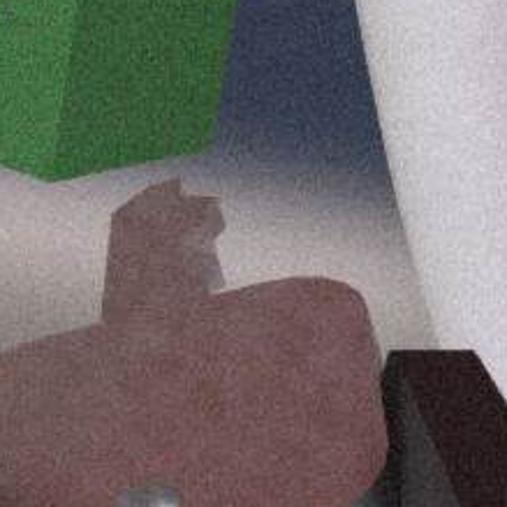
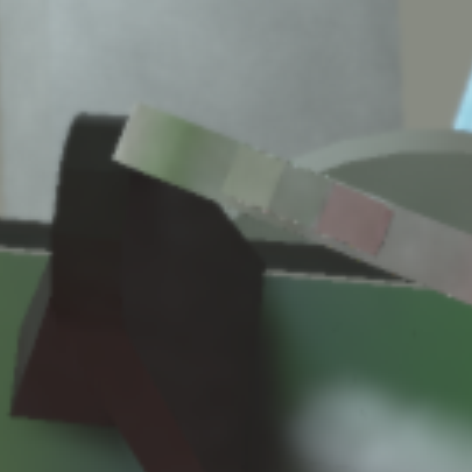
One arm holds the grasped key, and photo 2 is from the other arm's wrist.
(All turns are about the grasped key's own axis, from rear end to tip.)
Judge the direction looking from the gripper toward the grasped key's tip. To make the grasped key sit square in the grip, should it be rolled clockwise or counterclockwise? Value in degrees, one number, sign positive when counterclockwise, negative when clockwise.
-17

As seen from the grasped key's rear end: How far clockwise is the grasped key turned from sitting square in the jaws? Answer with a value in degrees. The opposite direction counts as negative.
-17
